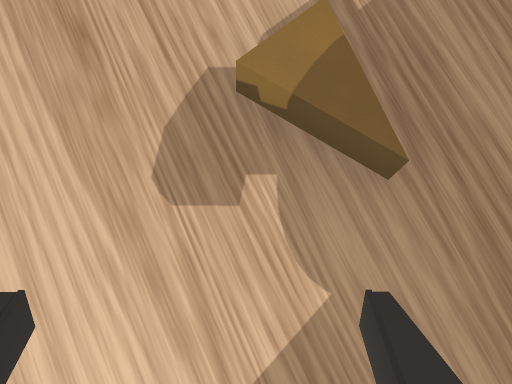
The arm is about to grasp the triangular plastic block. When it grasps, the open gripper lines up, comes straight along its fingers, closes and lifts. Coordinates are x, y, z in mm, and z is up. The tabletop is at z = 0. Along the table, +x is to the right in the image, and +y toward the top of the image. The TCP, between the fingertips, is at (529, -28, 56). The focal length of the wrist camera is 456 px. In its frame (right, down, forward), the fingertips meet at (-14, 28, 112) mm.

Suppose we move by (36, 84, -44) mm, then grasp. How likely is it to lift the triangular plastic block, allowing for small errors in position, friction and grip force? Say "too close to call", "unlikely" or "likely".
likely

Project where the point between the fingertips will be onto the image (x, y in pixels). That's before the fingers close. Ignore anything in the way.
(309, 87)

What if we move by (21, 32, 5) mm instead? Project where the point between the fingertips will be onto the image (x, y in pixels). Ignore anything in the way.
(283, 178)

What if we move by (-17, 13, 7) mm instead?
(128, 249)

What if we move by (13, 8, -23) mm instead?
(248, 281)
